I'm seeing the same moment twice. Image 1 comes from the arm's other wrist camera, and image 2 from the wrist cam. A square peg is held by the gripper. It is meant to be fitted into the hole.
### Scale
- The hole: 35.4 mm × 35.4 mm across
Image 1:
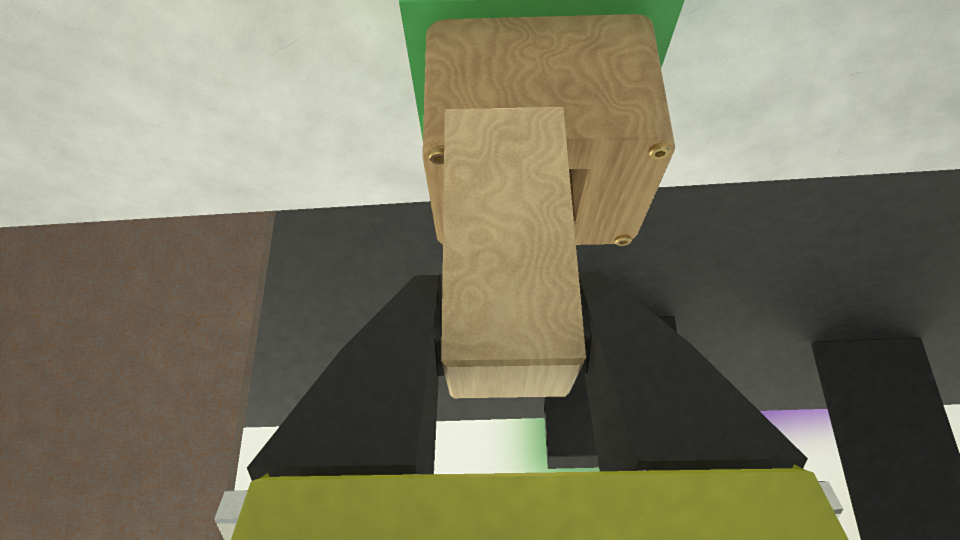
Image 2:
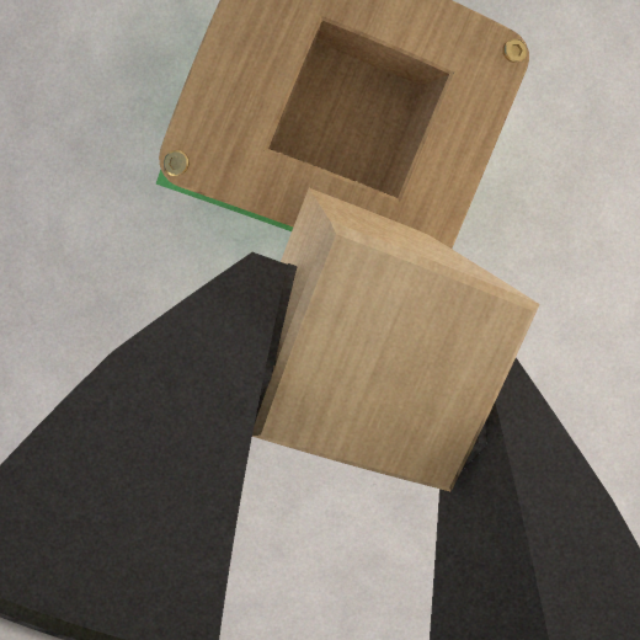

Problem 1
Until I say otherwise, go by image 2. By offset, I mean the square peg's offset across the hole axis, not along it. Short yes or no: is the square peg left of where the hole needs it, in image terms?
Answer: Yes
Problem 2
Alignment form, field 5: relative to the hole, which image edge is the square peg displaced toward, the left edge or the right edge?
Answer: Left edge
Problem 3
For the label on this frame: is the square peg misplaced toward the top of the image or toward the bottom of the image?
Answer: Bottom
